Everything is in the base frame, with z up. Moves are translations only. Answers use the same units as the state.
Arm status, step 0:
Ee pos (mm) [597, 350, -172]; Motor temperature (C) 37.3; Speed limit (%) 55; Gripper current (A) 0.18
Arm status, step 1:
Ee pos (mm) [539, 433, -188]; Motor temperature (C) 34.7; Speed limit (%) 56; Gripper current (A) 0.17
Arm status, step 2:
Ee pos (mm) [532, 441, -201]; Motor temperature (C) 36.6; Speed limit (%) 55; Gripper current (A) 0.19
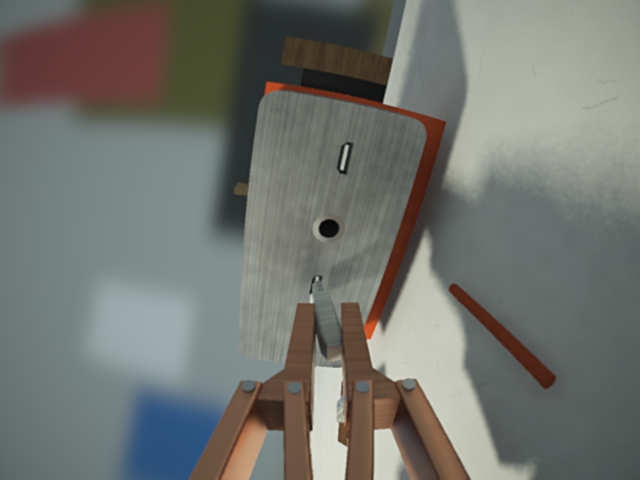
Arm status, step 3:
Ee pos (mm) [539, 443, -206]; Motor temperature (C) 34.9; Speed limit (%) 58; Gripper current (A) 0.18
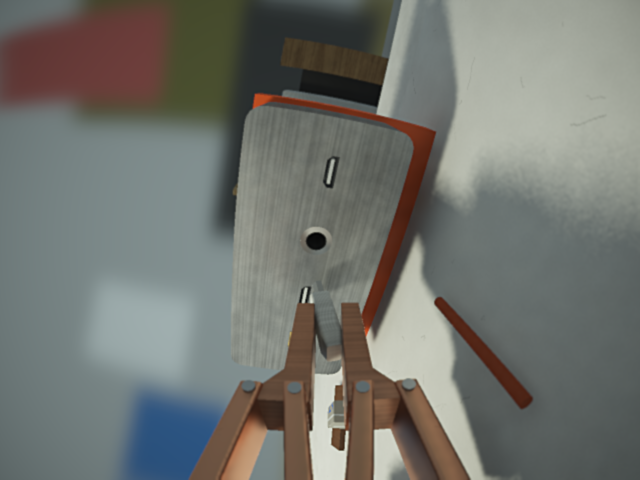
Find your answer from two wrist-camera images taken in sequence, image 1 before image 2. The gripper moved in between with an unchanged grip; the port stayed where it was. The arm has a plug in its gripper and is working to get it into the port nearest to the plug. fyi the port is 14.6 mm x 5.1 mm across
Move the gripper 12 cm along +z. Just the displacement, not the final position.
[0, 0, 120]
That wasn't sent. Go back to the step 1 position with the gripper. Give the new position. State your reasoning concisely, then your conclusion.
Now at [539, 443, -206]
Move by [0, -10, 18]
x: 539 + 0 = 539
y: 443 - 10 = 433
z: -206 + 18 = -188
Final answer: [539, 433, -188]
